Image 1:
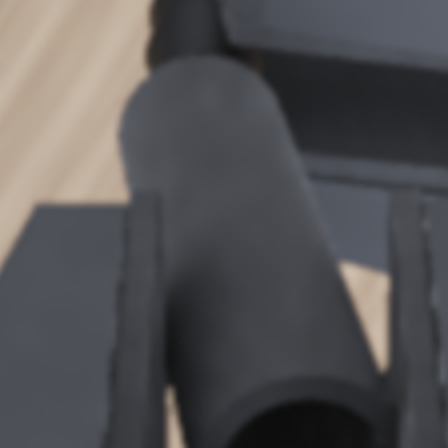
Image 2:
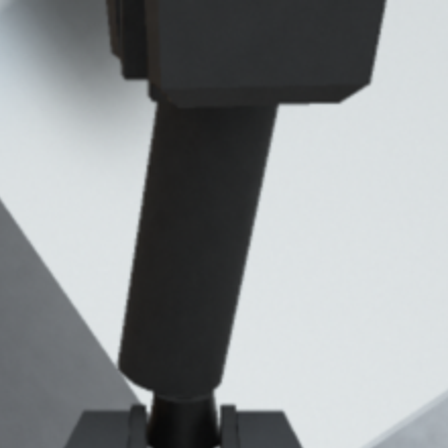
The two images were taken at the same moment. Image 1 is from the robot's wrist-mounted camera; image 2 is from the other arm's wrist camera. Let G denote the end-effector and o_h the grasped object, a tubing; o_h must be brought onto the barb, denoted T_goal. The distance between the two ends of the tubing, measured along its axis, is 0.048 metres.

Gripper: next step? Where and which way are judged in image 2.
Tilt the tubing's tail end 9° left and 6° farther from the camera, pivoting on its leading end. Shift the tubing 1.6 mm right. Then slide it straight on.
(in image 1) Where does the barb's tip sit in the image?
[201, 97]
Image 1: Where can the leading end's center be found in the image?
[199, 133]
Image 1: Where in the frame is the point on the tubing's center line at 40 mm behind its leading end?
[282, 406]
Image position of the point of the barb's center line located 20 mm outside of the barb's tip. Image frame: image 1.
[194, 251]
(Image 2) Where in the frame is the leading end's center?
[169, 372]
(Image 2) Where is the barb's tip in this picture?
[184, 390]
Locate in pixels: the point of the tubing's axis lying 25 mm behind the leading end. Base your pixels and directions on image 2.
[210, 143]
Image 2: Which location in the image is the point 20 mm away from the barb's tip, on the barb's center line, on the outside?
[185, 206]
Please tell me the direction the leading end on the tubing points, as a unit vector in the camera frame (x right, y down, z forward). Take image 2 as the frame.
[-0.16, 0.83, 0.53]
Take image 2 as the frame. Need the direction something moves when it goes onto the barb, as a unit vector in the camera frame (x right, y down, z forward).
[-0.01, 0.90, 0.44]
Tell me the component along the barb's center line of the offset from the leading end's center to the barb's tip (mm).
2.2 mm
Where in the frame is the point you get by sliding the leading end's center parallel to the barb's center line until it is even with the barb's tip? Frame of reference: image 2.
[169, 391]
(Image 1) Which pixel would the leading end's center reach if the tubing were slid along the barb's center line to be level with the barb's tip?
[200, 117]
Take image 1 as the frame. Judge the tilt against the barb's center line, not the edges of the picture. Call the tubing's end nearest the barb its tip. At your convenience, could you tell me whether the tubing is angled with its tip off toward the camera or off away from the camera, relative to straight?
Away
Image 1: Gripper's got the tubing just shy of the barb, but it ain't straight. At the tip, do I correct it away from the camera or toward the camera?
Toward
